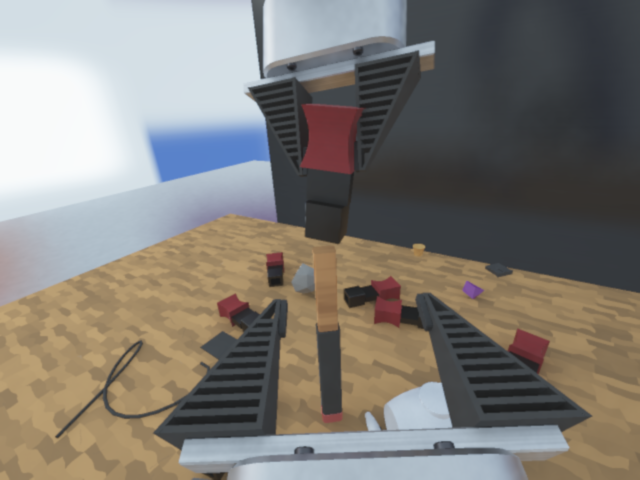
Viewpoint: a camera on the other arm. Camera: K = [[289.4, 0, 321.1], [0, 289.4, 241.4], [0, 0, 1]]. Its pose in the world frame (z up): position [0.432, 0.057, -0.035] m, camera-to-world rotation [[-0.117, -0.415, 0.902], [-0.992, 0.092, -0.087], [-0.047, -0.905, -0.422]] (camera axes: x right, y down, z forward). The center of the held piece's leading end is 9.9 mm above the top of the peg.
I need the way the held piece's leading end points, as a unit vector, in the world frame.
[0.05, 0.10, -0.99]
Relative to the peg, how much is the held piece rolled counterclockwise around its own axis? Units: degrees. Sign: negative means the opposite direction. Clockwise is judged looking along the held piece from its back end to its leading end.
-26
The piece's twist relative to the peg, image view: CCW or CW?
CW
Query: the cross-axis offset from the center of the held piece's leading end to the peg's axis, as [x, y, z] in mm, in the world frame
[1.0, 1.5, 0.0]
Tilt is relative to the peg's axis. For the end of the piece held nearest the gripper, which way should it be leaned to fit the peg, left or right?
left
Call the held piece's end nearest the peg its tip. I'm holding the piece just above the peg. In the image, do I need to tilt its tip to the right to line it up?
Yes
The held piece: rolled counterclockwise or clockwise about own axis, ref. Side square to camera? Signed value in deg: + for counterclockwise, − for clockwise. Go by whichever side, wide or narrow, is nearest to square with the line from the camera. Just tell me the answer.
-17
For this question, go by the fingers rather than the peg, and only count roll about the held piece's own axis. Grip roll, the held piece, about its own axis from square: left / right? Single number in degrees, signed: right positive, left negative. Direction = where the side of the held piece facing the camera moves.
0
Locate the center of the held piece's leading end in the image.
(326, 235)
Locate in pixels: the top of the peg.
(324, 249)
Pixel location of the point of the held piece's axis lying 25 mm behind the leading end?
(329, 193)
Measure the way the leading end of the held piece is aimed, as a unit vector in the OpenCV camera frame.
[-0.06, 0.89, 0.45]
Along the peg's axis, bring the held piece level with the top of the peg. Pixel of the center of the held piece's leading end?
(326, 250)
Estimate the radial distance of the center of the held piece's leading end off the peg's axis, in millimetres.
1.8
